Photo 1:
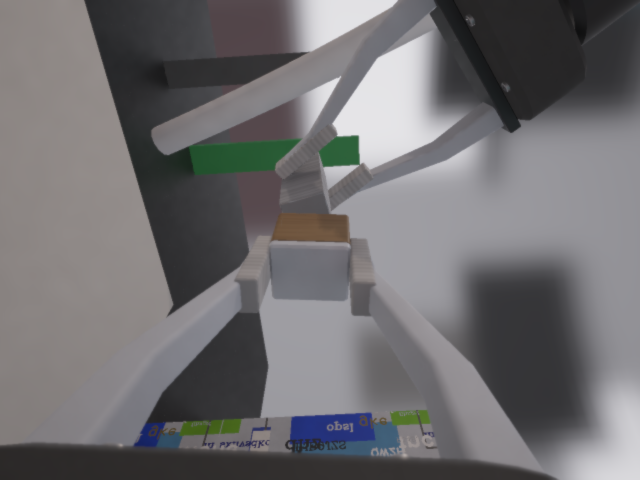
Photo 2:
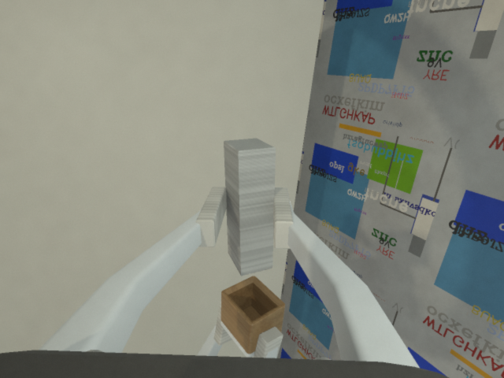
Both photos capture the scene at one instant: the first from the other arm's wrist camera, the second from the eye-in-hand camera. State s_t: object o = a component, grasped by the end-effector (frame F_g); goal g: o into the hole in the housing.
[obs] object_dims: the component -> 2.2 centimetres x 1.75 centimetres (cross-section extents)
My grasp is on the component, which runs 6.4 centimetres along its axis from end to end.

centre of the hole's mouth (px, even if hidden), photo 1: (313, 239)
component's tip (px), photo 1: (306, 214)
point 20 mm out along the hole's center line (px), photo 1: (316, 218)
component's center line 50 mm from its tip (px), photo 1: (305, 176)
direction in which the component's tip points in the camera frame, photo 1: [0.05, 0.52, -0.85]
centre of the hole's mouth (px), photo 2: (252, 297)
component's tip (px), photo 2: (249, 260)
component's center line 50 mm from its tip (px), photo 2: (248, 173)
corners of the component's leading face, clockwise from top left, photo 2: (229, 253), (256, 248), (271, 268), (241, 275)
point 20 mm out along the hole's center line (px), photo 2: (255, 269)
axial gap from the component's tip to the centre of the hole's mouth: 23.1 mm
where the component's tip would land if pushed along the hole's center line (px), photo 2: (247, 293)
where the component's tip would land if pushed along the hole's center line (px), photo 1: (302, 238)

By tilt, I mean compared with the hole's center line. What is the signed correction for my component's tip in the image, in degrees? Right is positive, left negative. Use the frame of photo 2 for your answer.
-4°

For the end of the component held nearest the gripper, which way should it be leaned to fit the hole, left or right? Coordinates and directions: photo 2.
right

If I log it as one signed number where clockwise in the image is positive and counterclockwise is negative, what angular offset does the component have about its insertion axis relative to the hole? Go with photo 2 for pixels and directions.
16°

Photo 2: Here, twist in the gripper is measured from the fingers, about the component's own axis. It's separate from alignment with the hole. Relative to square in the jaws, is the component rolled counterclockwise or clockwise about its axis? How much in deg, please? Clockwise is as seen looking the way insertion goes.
counterclockwise, 24 deg

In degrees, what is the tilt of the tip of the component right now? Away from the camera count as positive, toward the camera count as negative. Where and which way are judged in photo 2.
-3°

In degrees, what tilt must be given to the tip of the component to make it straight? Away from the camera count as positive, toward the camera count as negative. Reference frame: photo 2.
+3°

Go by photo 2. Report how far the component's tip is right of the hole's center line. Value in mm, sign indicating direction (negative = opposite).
-3.4

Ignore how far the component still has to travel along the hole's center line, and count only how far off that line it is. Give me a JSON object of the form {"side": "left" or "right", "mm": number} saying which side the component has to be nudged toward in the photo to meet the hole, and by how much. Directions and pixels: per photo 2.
{"side": "right", "mm": 3.4}

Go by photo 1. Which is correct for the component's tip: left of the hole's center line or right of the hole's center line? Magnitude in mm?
left, 4.7 mm

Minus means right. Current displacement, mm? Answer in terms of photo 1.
4.7 mm
